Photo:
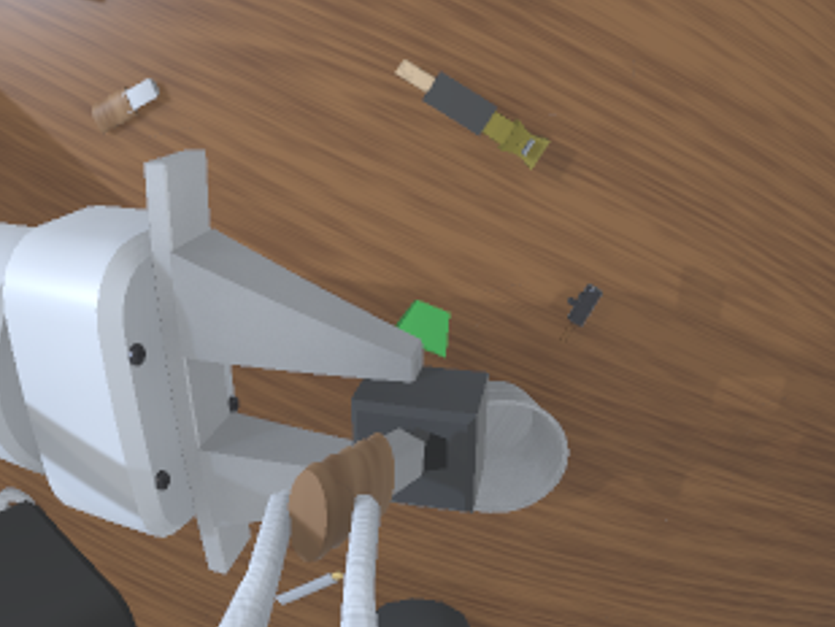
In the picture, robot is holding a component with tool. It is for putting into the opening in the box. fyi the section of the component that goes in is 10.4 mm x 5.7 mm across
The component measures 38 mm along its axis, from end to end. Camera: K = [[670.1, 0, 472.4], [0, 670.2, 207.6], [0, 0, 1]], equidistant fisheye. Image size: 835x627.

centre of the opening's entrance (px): (431, 452)
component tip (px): (410, 455)
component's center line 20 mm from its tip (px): (362, 484)
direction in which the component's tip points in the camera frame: [0.32, 0.08, 0.94]
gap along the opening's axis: 0.3 cm
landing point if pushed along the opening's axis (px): (414, 447)

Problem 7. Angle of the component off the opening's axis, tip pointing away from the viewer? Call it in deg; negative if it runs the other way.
14

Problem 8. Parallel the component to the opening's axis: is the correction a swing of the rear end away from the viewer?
yes

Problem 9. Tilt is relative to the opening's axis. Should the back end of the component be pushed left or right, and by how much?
Right, 16°

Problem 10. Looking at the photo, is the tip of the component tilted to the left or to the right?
To the right.
